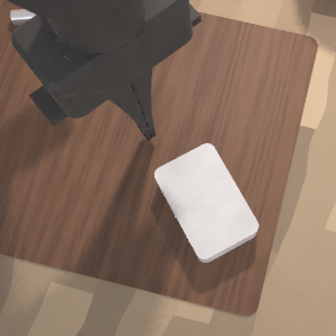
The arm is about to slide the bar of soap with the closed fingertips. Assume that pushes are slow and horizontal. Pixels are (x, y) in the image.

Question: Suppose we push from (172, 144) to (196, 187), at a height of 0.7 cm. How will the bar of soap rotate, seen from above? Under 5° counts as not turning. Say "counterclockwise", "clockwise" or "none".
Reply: none
